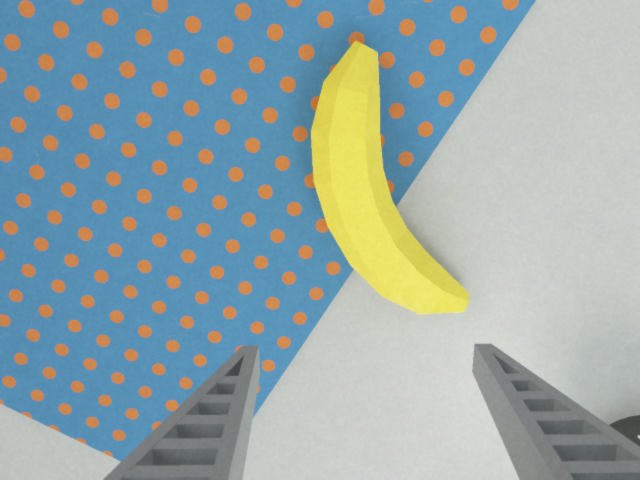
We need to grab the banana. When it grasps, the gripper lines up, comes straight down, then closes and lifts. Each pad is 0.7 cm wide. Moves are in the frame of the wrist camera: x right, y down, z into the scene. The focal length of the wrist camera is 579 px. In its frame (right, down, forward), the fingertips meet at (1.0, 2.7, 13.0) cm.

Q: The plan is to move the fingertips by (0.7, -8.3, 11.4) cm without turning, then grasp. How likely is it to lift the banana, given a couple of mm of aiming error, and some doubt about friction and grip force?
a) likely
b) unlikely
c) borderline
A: c

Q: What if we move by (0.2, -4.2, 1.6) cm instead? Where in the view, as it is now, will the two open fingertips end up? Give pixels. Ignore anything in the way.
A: (275, 182) and (465, 180)

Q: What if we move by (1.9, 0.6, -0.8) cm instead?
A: (344, 395) and (572, 393)

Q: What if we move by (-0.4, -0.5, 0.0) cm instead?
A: (240, 337) and (454, 335)

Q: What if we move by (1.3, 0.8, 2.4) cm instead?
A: (318, 372) and (499, 370)

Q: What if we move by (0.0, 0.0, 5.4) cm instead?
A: (277, 324) and (427, 323)

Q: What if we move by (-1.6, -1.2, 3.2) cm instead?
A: (213, 294) and (385, 292)
